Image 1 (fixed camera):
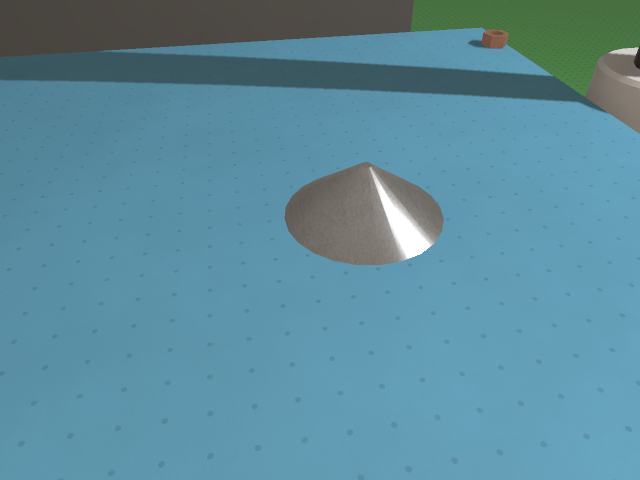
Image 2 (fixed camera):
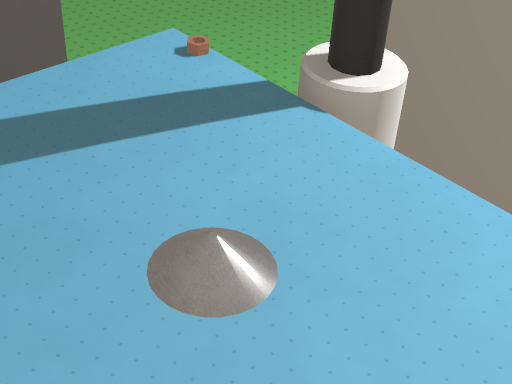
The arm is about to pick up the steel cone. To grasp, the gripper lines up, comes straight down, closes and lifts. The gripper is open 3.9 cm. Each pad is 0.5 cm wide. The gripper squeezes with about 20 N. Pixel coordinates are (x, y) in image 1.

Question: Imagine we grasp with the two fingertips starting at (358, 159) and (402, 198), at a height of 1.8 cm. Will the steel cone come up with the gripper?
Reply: No.
